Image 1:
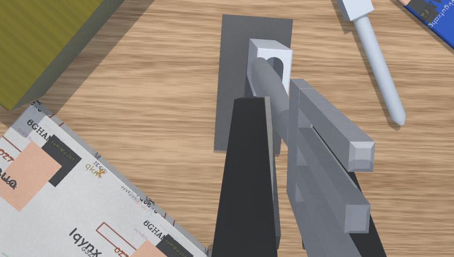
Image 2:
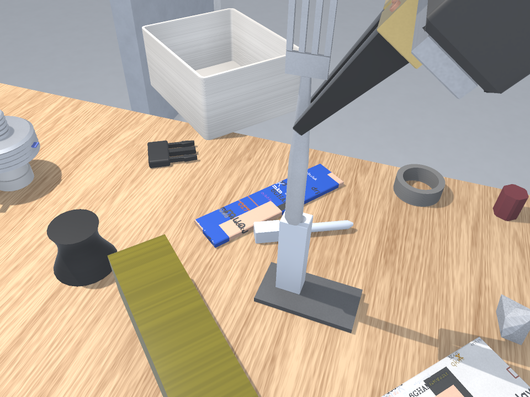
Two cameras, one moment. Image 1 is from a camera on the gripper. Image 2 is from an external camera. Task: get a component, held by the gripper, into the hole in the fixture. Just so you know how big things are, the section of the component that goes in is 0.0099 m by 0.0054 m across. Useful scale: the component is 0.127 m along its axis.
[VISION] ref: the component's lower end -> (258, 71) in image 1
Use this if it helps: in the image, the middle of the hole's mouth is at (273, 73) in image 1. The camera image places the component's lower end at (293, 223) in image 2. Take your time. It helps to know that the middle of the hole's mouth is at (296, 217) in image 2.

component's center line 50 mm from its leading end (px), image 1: (272, 95)
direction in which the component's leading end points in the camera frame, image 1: [0.00, -0.23, 0.97]
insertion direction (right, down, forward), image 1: [0.00, -0.23, 0.97]
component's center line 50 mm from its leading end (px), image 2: (299, 149)
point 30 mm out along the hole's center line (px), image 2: (300, 176)
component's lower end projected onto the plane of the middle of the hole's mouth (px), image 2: (293, 223)
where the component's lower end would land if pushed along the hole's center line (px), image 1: (258, 70)
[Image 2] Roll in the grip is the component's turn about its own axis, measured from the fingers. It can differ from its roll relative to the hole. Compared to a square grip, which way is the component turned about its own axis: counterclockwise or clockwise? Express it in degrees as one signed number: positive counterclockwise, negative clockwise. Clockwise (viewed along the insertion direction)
0.0
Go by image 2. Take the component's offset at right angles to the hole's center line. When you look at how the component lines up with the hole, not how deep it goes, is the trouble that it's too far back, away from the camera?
No
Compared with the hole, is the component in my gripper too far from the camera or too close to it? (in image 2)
It's too close to the camera.
